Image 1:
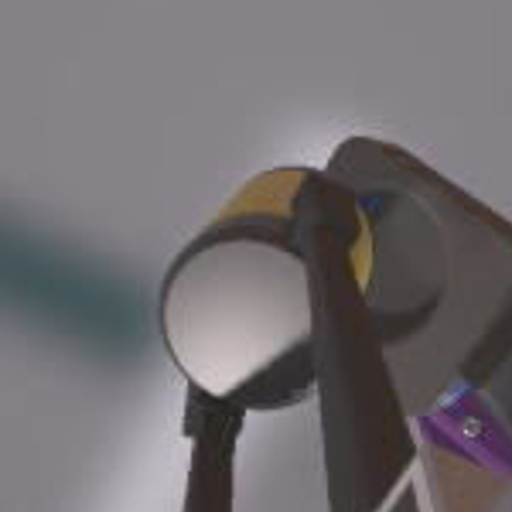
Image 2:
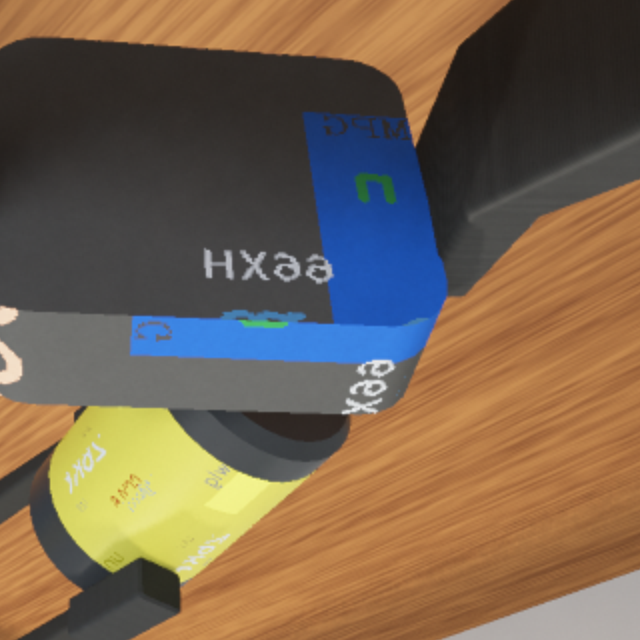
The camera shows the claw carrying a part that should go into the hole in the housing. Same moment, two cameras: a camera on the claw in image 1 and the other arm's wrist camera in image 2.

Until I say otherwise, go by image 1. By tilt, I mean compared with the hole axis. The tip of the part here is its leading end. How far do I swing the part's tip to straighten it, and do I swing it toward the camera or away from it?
21°, toward the camera
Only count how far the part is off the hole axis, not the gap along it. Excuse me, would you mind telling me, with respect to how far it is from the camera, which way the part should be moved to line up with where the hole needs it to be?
Nearer the camera
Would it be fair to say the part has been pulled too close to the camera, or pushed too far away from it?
pushed
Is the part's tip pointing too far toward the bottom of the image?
No
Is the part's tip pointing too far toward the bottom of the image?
No
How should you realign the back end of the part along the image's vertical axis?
Tilt it up
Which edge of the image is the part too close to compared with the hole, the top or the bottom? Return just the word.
top
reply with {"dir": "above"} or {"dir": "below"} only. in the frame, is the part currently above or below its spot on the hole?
{"dir": "above"}
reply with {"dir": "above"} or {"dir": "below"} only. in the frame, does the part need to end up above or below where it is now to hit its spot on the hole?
{"dir": "below"}
